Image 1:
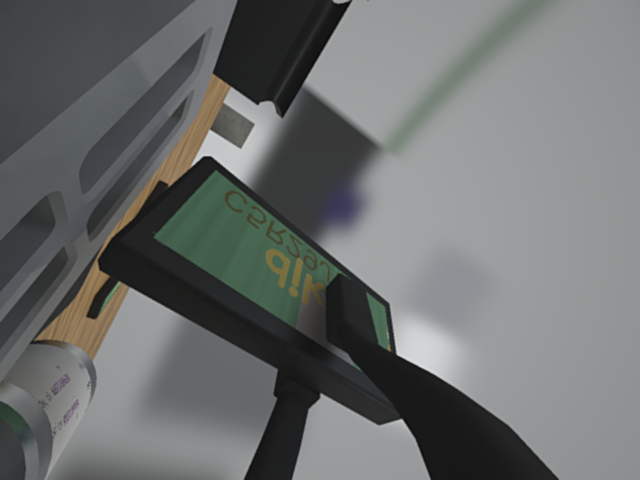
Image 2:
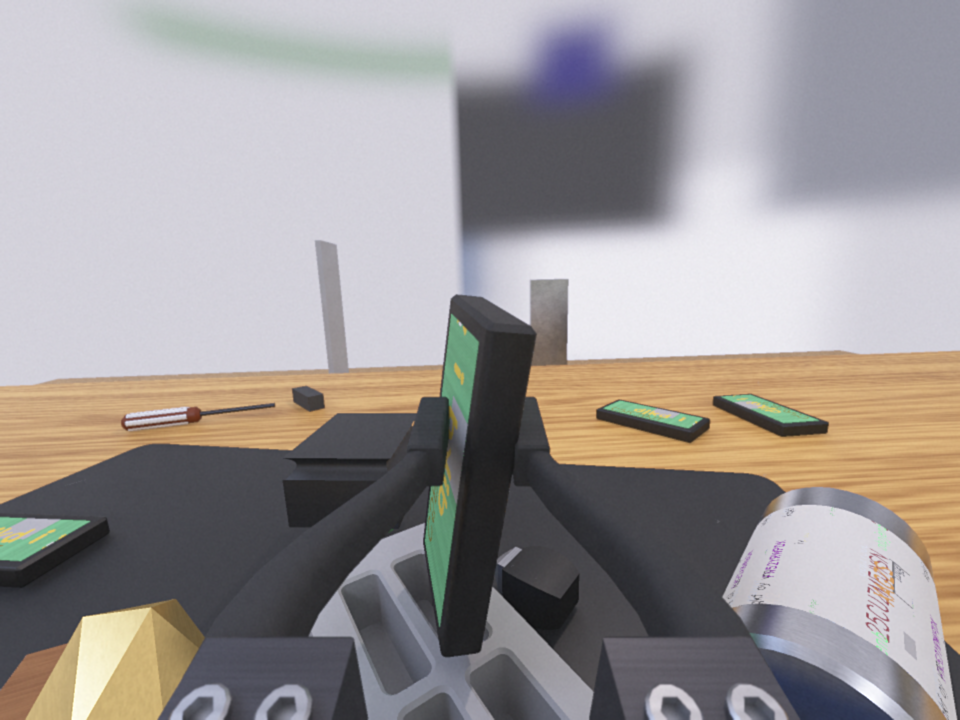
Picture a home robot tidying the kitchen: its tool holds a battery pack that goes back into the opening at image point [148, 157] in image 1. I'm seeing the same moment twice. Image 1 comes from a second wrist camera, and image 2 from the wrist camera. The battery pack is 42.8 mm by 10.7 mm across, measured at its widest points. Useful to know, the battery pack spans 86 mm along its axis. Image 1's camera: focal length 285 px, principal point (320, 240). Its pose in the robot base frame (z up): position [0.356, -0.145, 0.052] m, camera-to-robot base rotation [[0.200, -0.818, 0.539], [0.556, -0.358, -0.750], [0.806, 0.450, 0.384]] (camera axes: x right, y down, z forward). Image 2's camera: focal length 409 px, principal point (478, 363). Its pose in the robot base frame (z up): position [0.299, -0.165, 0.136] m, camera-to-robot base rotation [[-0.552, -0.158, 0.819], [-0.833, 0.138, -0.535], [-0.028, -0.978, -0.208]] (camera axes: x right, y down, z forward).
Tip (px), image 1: (161, 197)
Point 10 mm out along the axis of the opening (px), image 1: (188, 179)
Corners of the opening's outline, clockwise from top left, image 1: (194, 89), (184, 120), (92, 241), (89, 217)
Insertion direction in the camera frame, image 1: [-0.81, -0.45, -0.38]
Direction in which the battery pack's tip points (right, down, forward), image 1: [-0.71, -0.60, -0.37]
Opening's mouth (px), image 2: (436, 594)
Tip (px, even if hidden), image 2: (447, 590)
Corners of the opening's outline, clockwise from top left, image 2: (390, 562), (423, 549), (492, 632), (453, 656)
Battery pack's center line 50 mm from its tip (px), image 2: (468, 440)
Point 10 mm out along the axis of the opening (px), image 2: (434, 566)
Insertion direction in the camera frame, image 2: [0.03, 0.98, 0.21]
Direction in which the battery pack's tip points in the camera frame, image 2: [-0.13, 0.95, 0.27]
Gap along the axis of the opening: 7 mm
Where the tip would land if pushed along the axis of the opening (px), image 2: (448, 611)
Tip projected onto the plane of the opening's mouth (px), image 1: (129, 181)

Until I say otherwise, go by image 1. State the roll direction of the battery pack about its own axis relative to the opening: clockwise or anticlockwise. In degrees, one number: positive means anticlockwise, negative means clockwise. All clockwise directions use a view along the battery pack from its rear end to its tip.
-19

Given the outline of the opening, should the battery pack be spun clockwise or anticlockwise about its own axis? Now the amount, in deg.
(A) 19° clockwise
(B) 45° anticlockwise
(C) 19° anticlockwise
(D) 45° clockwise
C

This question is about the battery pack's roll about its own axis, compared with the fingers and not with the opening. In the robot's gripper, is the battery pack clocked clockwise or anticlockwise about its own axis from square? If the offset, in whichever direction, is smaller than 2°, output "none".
Anticlockwise

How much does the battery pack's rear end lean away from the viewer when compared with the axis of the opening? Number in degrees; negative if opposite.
0

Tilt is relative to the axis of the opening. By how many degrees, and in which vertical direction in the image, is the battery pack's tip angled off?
10° up

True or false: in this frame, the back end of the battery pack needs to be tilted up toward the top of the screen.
True

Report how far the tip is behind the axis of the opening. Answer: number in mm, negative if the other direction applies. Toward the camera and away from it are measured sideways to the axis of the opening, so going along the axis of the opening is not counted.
-4

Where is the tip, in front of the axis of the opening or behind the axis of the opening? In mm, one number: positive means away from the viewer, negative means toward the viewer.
-4
